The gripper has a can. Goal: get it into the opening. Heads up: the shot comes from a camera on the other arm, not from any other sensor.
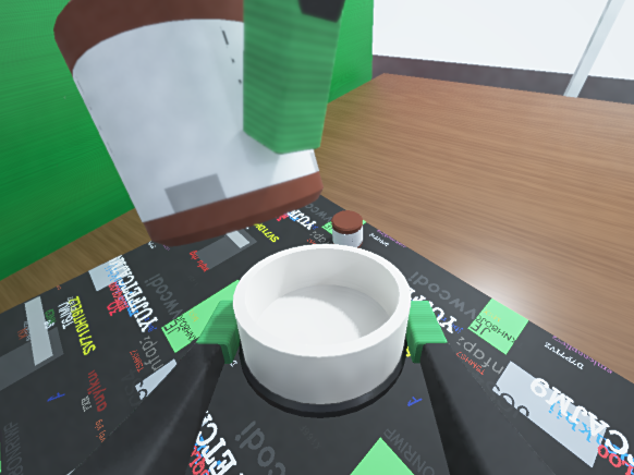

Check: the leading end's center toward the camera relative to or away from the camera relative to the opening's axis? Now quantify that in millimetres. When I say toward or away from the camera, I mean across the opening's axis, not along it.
toward, 6.8 mm
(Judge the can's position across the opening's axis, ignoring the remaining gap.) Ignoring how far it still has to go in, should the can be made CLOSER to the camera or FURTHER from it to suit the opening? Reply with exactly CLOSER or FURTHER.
FURTHER
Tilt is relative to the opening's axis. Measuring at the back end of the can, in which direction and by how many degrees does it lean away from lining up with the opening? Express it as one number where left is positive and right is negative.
+13°
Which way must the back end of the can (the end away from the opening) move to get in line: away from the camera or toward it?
Toward it
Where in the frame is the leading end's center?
(246, 218)
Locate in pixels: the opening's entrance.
(323, 285)
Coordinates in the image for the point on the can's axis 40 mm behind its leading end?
(176, 30)
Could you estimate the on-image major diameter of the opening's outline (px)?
154 px
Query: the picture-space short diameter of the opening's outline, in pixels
96 px
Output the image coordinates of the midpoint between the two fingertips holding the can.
(205, 93)
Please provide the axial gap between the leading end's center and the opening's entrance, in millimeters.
27.9 mm
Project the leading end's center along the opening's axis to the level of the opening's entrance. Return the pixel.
(261, 307)
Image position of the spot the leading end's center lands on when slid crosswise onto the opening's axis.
(321, 203)
